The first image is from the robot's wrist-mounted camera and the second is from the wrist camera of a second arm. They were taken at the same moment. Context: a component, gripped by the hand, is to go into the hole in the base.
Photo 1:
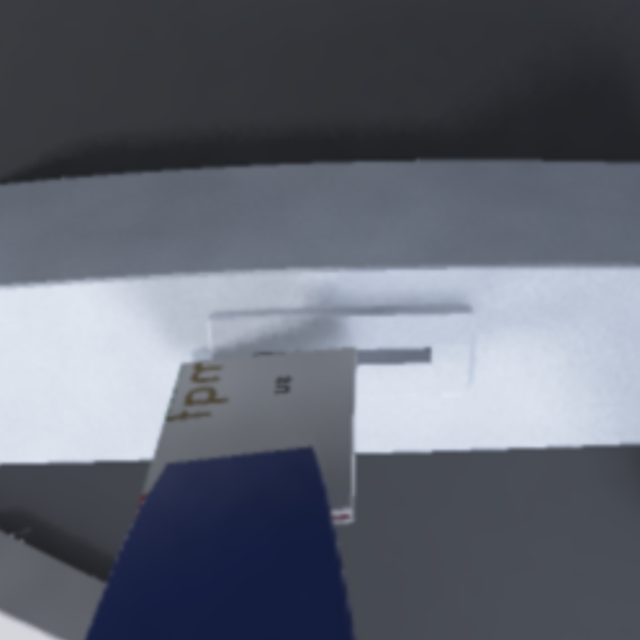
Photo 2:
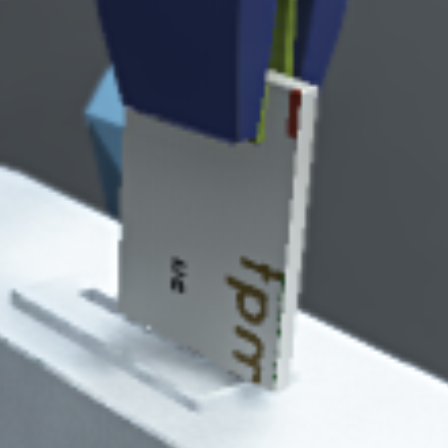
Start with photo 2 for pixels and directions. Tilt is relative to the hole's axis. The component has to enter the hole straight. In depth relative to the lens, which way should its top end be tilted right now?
Away from the lens
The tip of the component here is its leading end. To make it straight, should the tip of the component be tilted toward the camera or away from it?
The tip should be tilted 3° toward the camera.
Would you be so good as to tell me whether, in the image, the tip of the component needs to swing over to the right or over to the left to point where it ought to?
It needs to swing 2° over to the right.
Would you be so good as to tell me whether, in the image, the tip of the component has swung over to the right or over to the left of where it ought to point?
It has swung 2° over to the left.
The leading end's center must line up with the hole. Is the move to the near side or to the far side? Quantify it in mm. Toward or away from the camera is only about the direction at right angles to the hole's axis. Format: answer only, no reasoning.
Far side, 8.3 mm
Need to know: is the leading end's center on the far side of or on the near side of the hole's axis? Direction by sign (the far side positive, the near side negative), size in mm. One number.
-8.3
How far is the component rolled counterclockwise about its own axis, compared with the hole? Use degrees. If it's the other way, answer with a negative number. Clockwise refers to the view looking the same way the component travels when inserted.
+6
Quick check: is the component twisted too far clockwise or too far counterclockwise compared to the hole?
counterclockwise
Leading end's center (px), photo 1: (268, 360)
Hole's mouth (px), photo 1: (342, 358)
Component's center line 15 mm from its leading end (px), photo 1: (257, 427)
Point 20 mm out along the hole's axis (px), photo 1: (348, 452)
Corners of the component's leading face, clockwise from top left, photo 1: (181, 362), (356, 345), (357, 358), (184, 374)
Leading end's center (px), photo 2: (199, 349)
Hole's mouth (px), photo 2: (148, 325)
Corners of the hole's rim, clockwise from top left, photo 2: (74, 292), (93, 287), (228, 360), (208, 366)
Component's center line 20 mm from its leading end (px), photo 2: (211, 171)
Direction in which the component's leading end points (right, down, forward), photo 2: [0.02, 0.83, 0.56]
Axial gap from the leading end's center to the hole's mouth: 0.9 mm
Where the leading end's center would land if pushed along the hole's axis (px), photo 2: (199, 357)
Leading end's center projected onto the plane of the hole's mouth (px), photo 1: (268, 356)
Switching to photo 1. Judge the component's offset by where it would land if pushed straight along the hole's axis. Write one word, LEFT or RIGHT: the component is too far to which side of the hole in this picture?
LEFT
